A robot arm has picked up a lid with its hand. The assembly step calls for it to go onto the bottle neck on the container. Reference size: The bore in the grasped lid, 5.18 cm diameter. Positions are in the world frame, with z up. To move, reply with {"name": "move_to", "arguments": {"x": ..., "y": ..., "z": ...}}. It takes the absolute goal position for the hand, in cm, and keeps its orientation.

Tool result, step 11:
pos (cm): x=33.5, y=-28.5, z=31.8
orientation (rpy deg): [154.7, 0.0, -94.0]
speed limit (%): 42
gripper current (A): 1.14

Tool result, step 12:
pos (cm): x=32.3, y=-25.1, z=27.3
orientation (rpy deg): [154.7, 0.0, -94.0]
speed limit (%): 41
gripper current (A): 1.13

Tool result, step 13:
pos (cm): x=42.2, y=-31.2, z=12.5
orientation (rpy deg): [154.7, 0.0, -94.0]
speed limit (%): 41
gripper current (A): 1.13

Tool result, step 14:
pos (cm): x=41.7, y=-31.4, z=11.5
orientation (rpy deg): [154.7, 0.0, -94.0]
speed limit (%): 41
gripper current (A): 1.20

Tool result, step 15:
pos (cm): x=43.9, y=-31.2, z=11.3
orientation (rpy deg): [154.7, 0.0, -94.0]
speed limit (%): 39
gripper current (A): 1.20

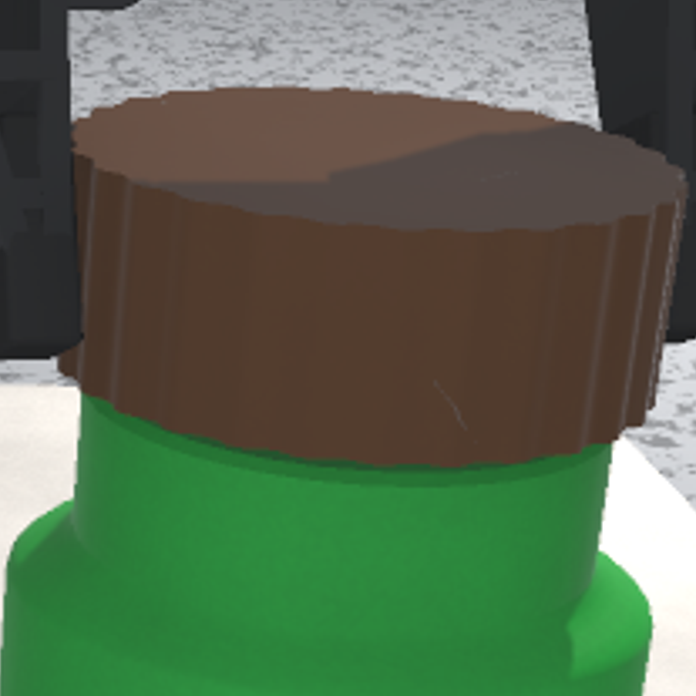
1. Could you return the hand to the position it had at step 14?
{"name": "move_to", "arguments": {"x": 41.7, "y": -31.4, "z": 11.5}}

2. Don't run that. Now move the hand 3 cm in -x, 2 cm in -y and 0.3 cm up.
{"name": "move_to", "arguments": {"x": 40.9, "y": -33.2, "z": 11.6}}

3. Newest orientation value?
[154.7, 0.0, -94.0]

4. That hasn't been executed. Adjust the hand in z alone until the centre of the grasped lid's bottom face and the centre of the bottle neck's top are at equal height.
{"name": "move_to", "arguments": {"x": 43.9, "y": -31.2, "z": 11.1}}
